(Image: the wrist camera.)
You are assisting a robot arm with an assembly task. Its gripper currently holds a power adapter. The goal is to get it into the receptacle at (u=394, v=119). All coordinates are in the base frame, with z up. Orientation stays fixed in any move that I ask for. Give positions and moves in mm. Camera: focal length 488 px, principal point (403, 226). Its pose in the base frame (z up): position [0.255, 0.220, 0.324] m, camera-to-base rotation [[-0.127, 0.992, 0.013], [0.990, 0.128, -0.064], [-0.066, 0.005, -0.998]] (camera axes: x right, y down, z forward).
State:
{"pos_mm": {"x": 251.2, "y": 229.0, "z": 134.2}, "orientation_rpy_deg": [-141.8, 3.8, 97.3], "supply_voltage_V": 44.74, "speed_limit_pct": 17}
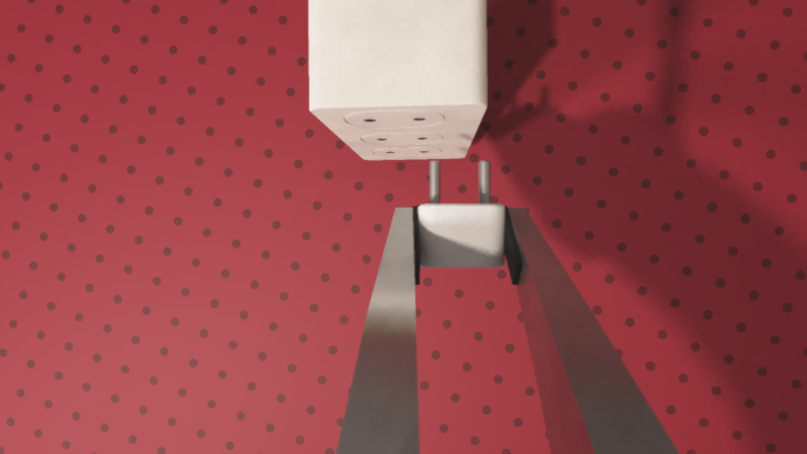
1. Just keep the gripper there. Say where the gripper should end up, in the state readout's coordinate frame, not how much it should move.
{"x": 251.2, "y": 229.0, "z": 134.2}
